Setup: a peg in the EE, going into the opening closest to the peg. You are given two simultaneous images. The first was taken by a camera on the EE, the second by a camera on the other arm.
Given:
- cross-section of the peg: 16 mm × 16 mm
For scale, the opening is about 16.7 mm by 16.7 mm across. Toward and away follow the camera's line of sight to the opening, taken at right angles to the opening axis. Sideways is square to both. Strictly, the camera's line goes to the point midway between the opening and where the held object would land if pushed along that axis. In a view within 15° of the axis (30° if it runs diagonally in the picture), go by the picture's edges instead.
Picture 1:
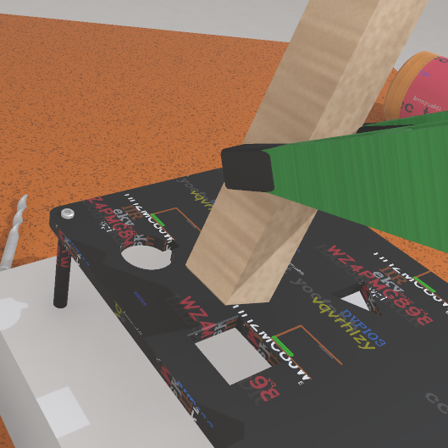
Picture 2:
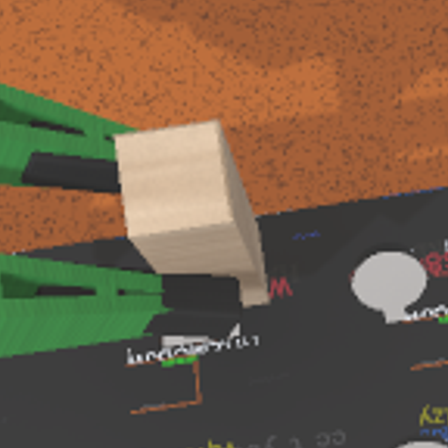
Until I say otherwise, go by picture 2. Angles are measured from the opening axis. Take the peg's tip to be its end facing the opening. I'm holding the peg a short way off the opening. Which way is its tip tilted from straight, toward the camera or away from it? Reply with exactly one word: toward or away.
away
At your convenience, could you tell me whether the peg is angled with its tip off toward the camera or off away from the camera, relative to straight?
Away
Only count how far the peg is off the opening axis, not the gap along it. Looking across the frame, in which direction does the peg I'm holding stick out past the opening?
To the right.
